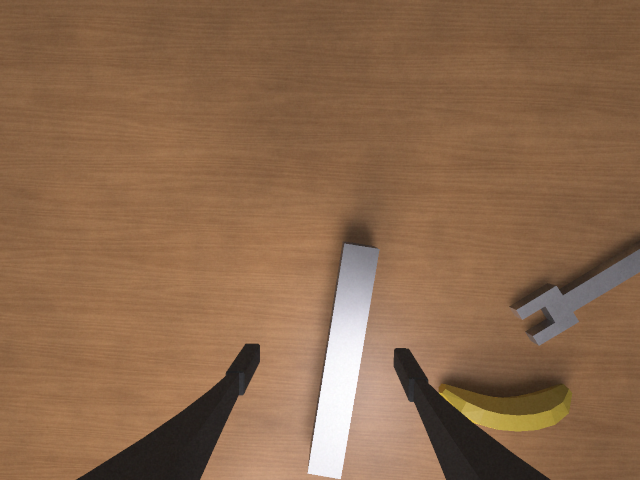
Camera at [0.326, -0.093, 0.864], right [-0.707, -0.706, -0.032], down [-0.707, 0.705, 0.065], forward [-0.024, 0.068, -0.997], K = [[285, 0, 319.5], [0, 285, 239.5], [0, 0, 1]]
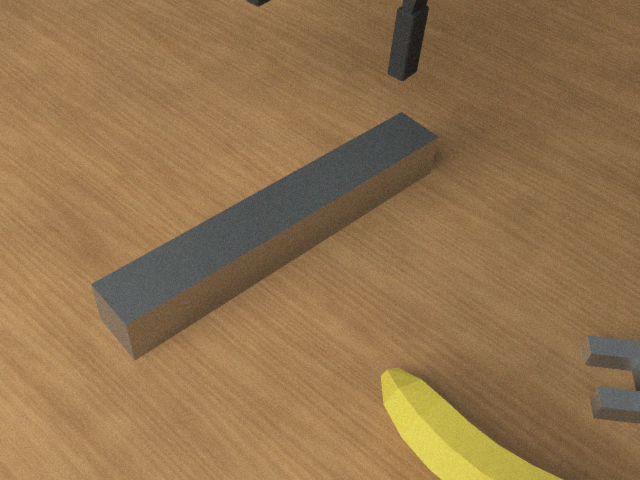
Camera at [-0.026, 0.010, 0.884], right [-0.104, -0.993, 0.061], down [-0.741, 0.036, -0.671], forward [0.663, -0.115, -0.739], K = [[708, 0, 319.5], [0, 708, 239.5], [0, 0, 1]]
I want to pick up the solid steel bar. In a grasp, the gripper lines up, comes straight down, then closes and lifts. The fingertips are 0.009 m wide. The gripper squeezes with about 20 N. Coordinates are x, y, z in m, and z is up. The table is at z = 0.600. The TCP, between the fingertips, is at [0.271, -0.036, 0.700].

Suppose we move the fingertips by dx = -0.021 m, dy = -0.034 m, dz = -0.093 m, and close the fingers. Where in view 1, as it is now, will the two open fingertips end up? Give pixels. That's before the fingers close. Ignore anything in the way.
[326, 297] and [413, 299]

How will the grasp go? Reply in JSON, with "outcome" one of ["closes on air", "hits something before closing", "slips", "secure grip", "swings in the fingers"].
{"outcome": "swings in the fingers"}
